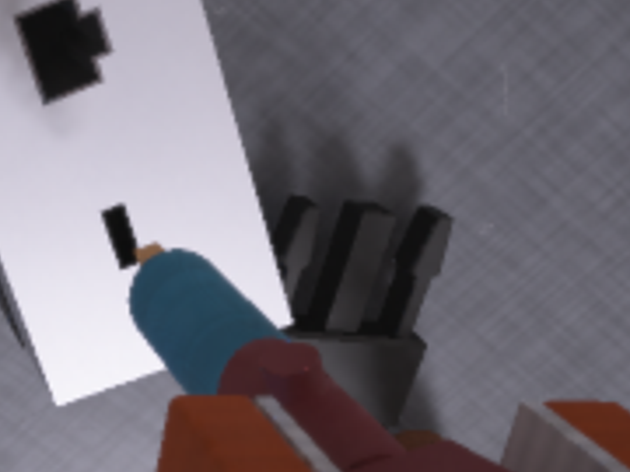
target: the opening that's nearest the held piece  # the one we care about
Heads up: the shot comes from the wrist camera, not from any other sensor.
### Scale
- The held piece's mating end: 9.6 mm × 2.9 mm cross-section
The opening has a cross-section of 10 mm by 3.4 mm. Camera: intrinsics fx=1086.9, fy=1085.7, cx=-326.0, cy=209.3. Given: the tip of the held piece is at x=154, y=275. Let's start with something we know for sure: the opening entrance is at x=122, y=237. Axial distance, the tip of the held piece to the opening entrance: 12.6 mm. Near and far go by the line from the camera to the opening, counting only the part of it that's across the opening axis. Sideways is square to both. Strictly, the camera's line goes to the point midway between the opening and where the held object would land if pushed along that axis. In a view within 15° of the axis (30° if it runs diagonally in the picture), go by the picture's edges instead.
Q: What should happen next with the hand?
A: It's lined up and straight, so push it straight in.
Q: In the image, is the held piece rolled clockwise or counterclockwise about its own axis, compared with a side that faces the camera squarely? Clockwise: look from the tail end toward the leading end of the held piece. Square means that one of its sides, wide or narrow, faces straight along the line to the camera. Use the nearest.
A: Clockwise
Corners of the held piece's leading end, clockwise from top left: x=134, y=249, x=155, y=241, x=174, y=299, x=153, y=307
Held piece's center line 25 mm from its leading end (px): x=240, y=372
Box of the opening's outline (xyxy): [100, 202, 143, 270]
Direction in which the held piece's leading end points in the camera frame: [0.03, -0.37, 0.93]
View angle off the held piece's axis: 32.9°
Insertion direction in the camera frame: [0.03, -0.37, 0.93]
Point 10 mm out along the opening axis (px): x=148, y=267
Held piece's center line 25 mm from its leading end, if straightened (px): x=240, y=373
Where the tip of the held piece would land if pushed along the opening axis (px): x=121, y=236
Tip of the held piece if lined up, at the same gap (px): x=155, y=275
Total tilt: 0.2°
